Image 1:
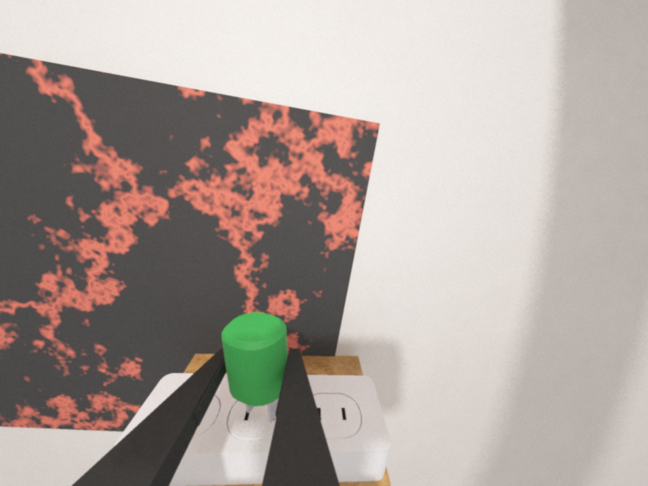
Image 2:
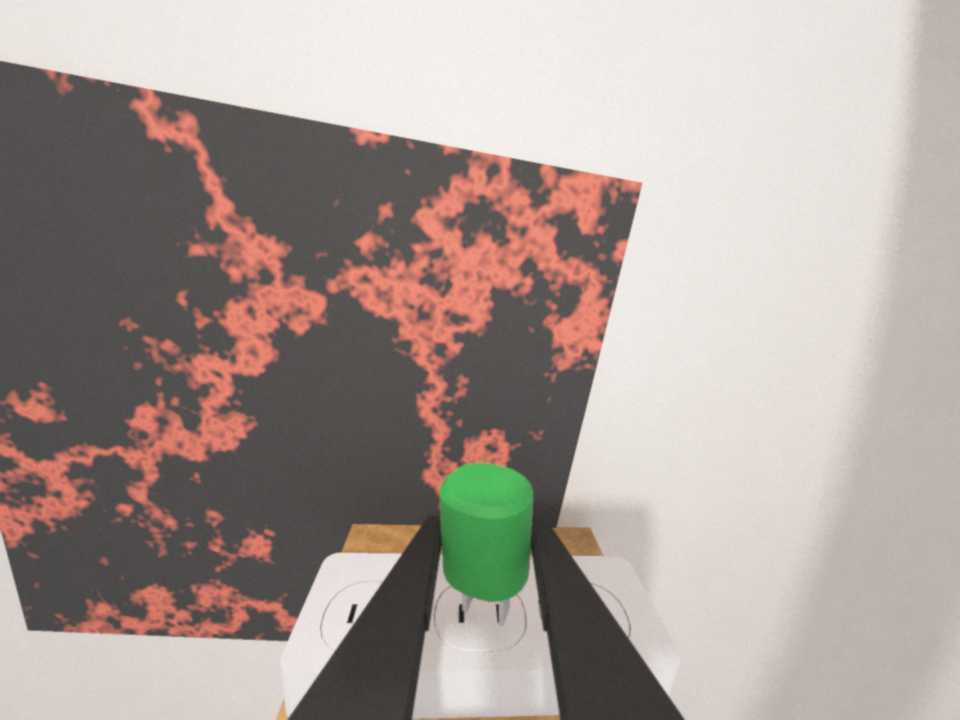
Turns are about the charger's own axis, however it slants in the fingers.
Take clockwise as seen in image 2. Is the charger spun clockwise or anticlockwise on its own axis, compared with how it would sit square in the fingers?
clockwise
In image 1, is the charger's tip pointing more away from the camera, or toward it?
away
